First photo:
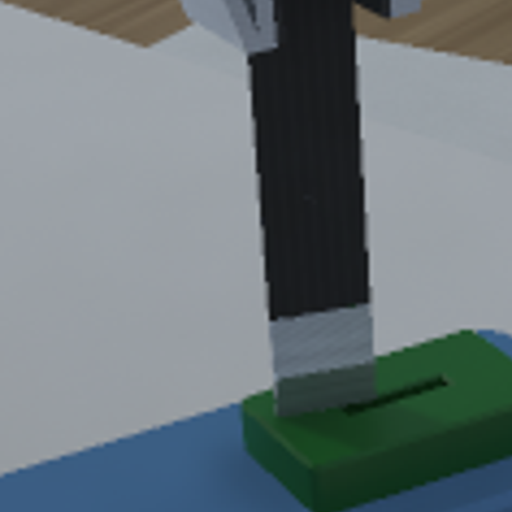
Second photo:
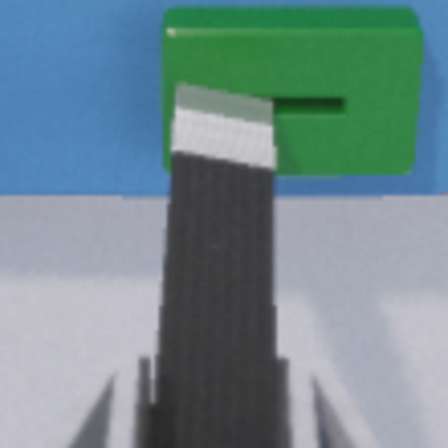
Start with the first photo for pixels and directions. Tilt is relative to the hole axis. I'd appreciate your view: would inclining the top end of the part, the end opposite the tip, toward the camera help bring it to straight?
No

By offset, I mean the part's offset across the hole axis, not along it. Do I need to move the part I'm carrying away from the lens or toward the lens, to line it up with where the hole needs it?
I need to move it away from the lens.

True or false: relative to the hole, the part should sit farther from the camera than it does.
True

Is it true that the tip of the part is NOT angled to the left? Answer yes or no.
no

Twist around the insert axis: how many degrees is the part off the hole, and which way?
13°, clockwise

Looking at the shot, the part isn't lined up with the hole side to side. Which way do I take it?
Right

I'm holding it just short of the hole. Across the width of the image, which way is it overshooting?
To the left.

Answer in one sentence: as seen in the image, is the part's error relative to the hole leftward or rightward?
Its error is leftward.
